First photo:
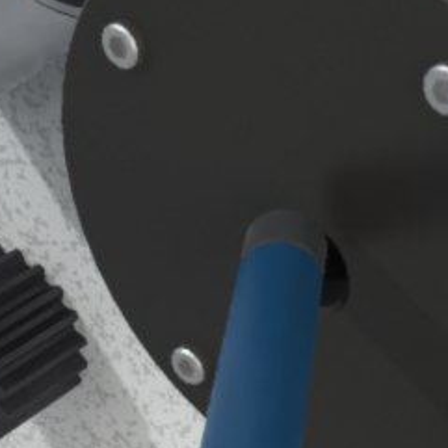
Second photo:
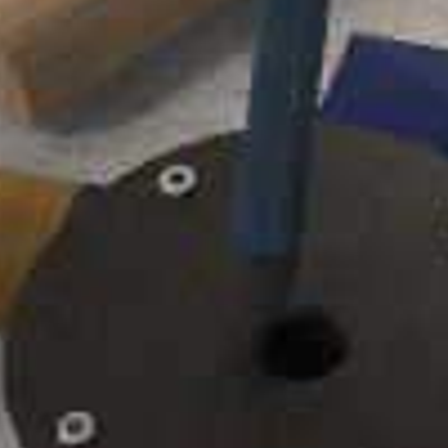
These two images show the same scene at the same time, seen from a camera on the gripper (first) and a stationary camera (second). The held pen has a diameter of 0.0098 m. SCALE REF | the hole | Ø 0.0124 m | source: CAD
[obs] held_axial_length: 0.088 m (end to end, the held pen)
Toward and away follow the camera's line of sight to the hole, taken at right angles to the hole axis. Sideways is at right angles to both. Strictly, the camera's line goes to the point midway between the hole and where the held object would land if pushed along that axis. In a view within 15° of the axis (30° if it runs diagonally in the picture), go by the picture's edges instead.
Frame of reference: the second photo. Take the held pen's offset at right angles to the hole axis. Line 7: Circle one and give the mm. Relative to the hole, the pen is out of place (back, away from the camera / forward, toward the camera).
Back, away from the camera, 5.2 mm
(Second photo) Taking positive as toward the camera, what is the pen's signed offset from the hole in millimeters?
-5.2 mm
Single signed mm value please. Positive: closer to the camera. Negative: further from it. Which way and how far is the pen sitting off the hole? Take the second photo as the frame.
-5.2
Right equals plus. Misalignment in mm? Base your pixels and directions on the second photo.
-4.8 mm
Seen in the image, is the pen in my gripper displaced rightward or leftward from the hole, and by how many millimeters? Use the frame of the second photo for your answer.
Leftward, 4.8 mm
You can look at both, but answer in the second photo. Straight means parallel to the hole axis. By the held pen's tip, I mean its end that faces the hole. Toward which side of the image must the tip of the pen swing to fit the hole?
Right
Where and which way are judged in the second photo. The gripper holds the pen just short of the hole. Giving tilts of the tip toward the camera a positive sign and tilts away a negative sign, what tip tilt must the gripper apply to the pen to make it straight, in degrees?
-26.8°
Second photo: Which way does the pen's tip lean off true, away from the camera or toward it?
Toward
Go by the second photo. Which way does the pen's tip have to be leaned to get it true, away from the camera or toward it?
Away
